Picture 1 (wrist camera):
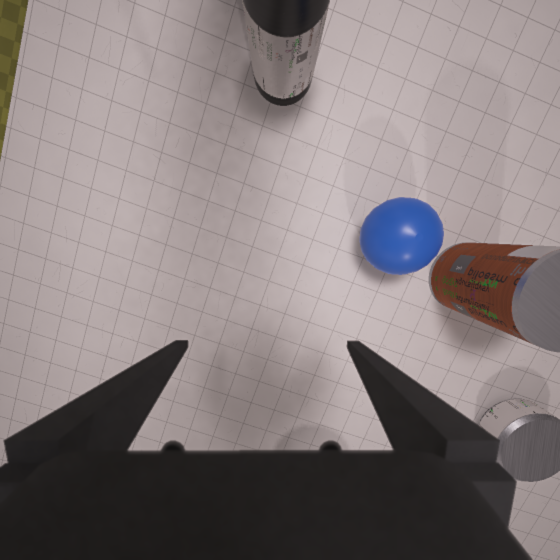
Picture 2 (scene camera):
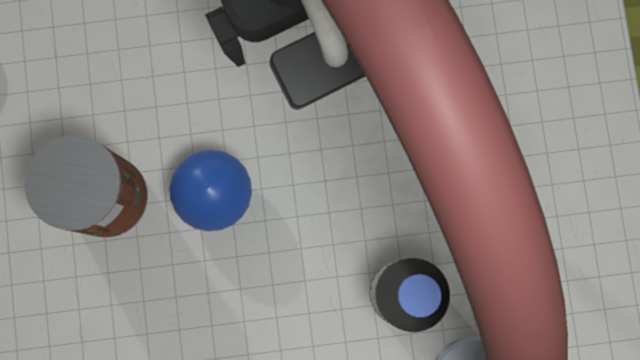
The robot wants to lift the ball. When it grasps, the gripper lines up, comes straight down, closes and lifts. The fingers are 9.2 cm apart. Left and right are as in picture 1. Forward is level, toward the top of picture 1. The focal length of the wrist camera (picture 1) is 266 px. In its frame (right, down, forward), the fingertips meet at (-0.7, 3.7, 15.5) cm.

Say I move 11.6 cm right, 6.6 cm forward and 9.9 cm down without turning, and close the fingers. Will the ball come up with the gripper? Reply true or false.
true
